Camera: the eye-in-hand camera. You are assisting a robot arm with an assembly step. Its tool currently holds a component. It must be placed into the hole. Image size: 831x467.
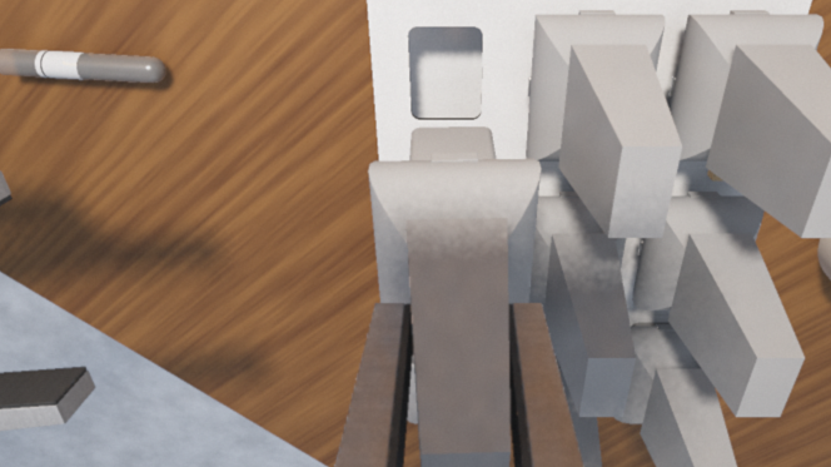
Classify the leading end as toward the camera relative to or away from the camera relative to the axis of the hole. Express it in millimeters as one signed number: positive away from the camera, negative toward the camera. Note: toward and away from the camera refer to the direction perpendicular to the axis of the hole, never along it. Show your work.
Leading end at (451, 171), hole at (445, 75)
Gap along the axis ≈ 30.4 mm
Pushed straight in, it lands at (452, 118)
Its miss has a component of 42.8 px away from the camera
Scale that way ≈ 3.06 px/mm
Offset = 42.8 / 3.06 = 14.0 mm
Final answer: +14.0
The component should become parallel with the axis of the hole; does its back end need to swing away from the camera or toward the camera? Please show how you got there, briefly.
If it were straight, the component would be seen about 32° from end-on
It's seen about 34° from end-on
Its back end leans 34 - 32 = 2° away from the camera, so its leading end points toward the camera
Final answer: toward
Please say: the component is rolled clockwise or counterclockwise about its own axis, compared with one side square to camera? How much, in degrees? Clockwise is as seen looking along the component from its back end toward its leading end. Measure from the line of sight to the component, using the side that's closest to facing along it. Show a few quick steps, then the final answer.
Across its leading end, its midline runs from (415, 172) to (488, 171)
Square to the camera, that would run from (415, 173) to (488, 170)
So it's rolled about 2° clockwise
Final answer: clockwise, 2°
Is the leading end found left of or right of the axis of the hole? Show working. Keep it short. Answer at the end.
Leading end at (451, 171), hole at (445, 75)
Gap along the axis ≈ 30.4 mm
Pushed straight in, it lands at (452, 118)
Its miss has a component of 7.6 px right
Scale that way ≈ 3.36 px/mm
Offset = 7.6 / 3.36 = 2.3 mm
Final answer: right
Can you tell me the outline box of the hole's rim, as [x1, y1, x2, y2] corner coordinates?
[407, 26, 483, 120]
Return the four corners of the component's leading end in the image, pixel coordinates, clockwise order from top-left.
(413, 127), (489, 126), (486, 212), (416, 213)
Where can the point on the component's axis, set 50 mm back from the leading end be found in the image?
(458, 327)
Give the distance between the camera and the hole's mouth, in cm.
16.6 cm
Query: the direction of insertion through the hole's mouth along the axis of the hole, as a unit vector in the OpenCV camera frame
[0.00, -0.47, 0.88]
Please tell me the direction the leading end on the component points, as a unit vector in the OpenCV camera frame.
[-0.03, -0.50, 0.87]
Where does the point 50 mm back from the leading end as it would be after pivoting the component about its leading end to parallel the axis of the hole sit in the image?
(450, 321)
